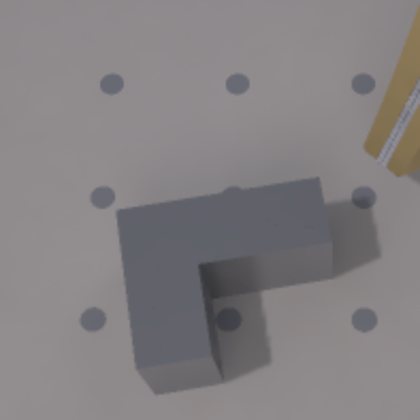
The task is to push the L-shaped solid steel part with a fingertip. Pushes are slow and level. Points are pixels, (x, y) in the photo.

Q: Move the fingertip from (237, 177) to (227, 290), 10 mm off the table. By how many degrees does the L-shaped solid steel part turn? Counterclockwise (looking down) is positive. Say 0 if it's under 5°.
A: -28
